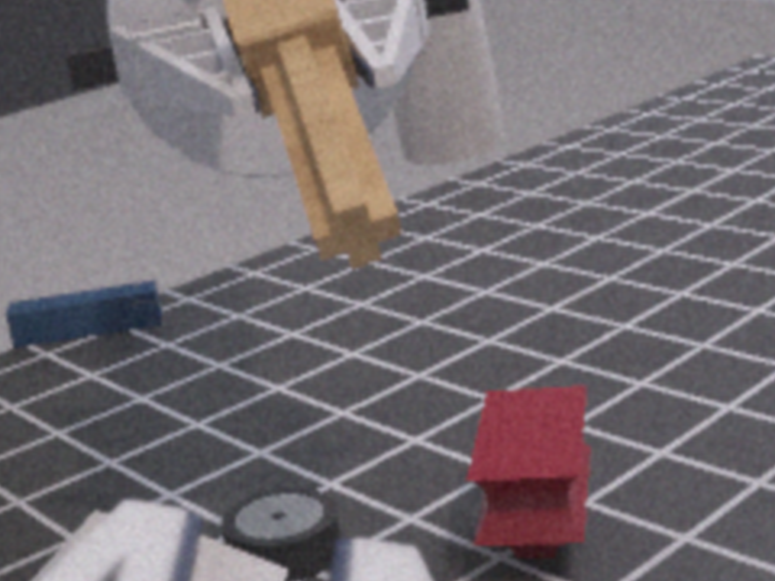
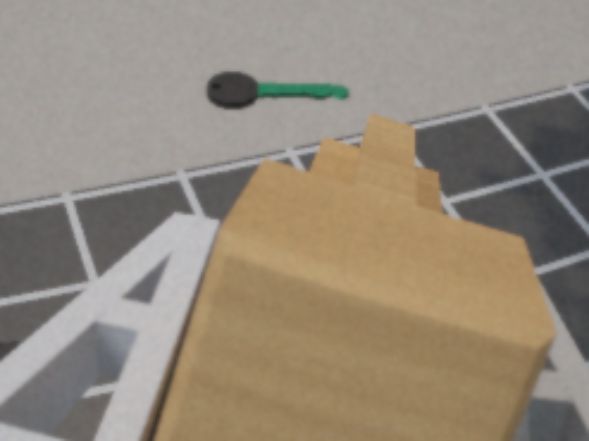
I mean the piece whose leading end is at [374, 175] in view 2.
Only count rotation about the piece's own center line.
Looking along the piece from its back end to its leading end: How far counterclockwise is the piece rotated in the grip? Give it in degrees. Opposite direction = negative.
-8.4

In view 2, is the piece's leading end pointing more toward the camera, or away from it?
Away

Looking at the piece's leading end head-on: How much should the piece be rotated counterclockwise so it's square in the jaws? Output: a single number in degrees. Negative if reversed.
-8.4

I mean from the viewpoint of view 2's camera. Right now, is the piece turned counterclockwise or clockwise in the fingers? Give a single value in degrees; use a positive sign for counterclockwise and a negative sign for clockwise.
-8.4

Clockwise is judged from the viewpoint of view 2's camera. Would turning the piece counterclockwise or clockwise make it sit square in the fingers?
Counterclockwise
